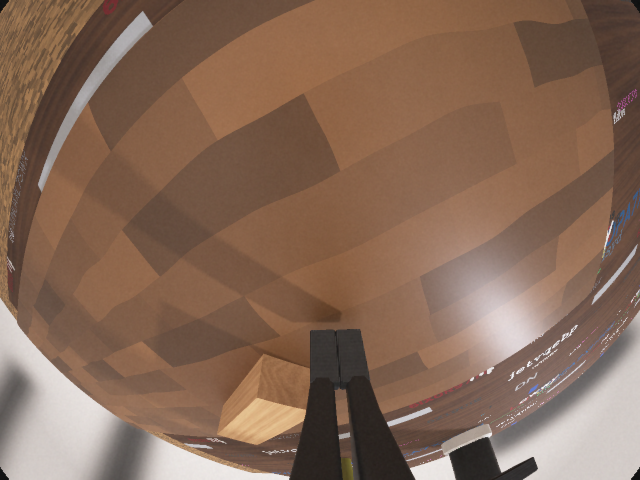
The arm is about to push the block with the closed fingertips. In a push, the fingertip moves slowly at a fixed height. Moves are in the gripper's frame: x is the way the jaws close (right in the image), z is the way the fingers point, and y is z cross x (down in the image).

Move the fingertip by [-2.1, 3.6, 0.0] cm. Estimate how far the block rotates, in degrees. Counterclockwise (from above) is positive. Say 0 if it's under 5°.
0

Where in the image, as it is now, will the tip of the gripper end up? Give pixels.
[292, 376]
